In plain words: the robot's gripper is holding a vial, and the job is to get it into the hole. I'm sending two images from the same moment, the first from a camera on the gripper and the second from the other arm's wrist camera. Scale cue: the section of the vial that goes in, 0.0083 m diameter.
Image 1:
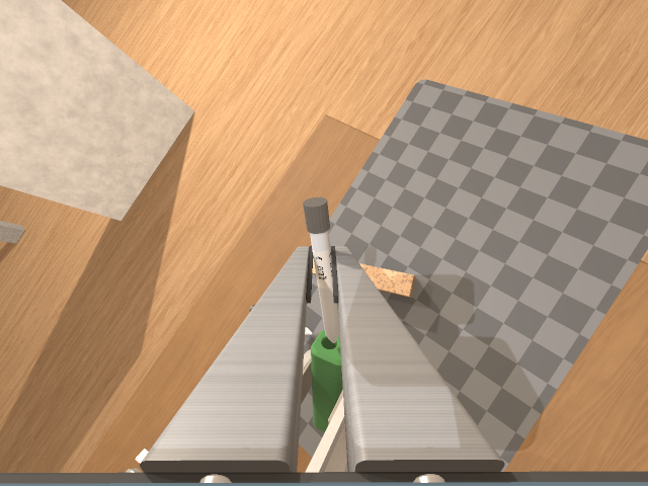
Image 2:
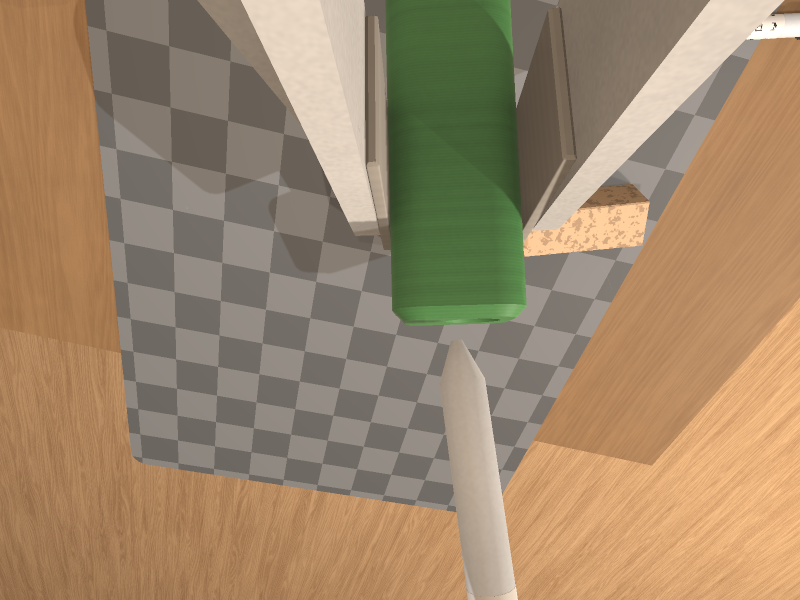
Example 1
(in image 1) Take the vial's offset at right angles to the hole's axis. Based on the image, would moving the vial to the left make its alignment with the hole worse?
No

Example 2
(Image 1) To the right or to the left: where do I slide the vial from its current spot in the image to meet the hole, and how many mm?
To the left, 2.3 mm

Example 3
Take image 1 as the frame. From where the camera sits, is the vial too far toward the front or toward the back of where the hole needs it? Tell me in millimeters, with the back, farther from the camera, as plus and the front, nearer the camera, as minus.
-2.7 mm

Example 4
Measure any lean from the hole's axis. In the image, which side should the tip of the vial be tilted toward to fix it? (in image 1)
Left
